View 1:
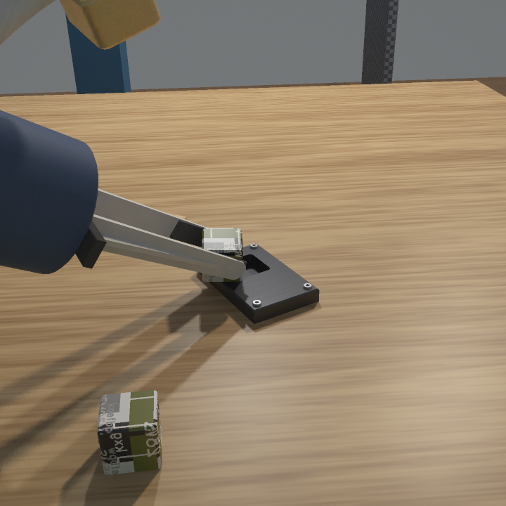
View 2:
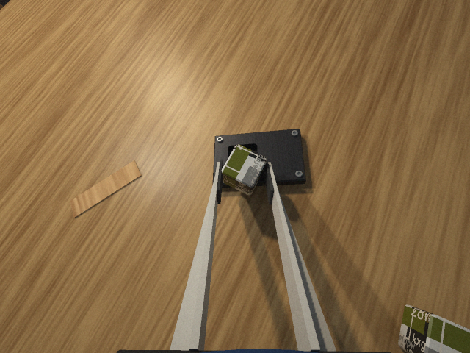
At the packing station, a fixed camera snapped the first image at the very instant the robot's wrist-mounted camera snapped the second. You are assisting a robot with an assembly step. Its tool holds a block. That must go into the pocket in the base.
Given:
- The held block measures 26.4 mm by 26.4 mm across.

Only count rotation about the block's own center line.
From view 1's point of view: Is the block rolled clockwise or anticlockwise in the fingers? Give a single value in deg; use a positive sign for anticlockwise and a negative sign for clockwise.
-27
